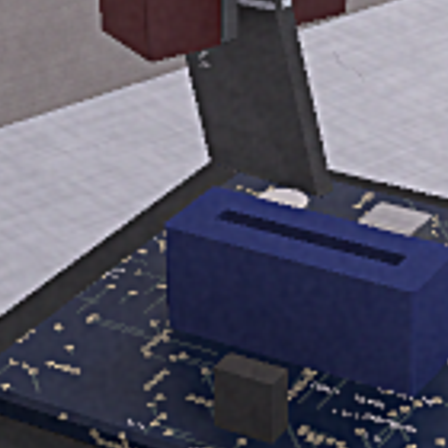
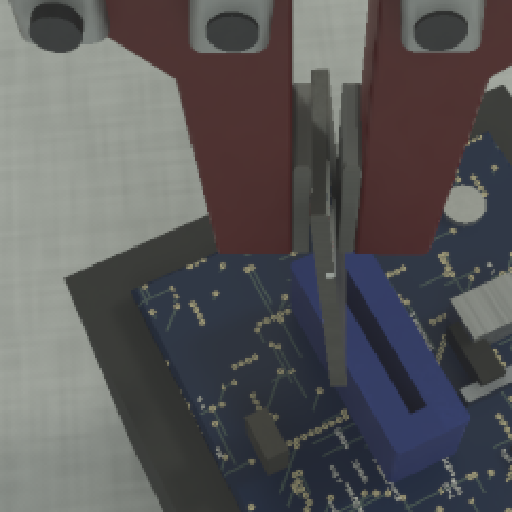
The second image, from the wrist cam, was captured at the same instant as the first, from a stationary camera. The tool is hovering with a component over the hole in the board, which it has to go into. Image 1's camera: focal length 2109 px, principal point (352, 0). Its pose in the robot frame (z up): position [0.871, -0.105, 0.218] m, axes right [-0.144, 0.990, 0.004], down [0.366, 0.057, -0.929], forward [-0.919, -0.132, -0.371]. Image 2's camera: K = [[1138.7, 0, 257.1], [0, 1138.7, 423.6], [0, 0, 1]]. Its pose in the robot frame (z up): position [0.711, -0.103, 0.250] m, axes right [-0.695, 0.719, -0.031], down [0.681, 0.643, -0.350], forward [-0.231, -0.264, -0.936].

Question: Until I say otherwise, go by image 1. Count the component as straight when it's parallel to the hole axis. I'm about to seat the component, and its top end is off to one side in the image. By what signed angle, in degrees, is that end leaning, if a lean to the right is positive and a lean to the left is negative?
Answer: -12°
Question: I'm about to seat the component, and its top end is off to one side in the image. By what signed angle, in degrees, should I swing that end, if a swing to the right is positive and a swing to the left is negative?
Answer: 12°
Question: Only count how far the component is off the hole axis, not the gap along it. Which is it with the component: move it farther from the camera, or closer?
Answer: Move it farther from the camera, 4.1 mm.
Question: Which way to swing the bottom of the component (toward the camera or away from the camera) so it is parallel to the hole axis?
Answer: away
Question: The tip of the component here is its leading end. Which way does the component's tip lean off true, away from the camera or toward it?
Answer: Toward
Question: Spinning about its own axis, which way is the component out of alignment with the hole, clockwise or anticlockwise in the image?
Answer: It's out clockwise.
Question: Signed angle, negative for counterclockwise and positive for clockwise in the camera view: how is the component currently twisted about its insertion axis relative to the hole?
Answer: 27°
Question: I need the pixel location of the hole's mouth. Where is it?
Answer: (309, 236)
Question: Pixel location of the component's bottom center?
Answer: (269, 177)
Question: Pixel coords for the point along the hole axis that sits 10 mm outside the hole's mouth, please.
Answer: (309, 160)
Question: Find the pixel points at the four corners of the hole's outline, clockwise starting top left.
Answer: (214, 218), (226, 209), (407, 256), (397, 265)
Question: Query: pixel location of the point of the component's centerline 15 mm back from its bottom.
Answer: (241, 54)
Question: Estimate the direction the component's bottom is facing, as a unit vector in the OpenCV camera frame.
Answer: [0.20, 0.95, 0.24]
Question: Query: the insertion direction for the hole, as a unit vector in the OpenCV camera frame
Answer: [0.00, 0.93, 0.37]
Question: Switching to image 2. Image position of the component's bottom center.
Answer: (338, 315)
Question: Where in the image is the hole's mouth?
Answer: (377, 339)
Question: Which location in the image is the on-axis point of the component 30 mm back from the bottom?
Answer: (321, 151)
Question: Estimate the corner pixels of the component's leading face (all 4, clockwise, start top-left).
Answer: (330, 249), (345, 248), (346, 386), (330, 387)
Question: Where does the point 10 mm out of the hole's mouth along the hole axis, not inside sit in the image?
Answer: (382, 308)
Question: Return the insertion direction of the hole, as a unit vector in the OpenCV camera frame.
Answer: [0.03, 0.35, 0.94]
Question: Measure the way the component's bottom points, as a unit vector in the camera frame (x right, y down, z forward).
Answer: [0.12, 0.55, 0.83]
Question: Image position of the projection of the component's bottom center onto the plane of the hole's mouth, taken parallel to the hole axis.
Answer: (335, 345)
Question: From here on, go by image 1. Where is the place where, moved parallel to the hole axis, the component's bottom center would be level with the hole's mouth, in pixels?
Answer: (270, 253)
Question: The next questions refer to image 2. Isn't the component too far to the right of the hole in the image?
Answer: No
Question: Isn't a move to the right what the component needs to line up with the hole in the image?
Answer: Yes
